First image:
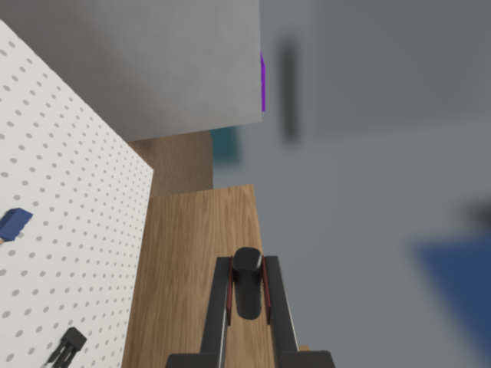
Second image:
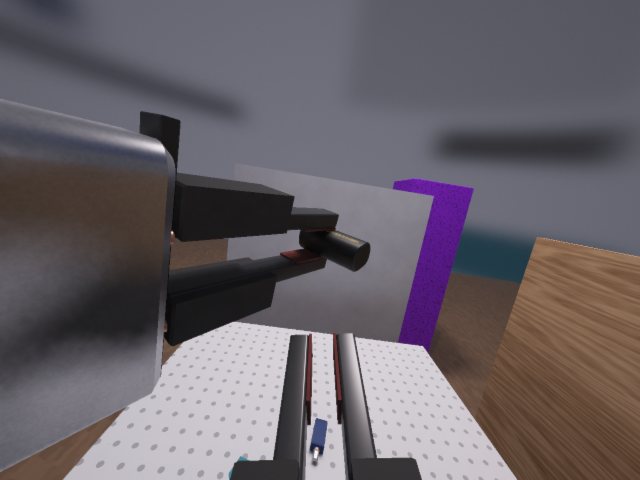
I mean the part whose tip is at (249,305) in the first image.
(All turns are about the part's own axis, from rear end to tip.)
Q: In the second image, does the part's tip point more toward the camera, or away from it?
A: Toward

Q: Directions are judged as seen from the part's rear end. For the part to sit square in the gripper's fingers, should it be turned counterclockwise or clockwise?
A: Counterclockwise

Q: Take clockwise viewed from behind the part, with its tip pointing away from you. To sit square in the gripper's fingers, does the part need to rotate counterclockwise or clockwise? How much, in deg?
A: Counterclockwise, 15 deg

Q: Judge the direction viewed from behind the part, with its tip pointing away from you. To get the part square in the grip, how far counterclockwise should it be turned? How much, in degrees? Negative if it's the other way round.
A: 15
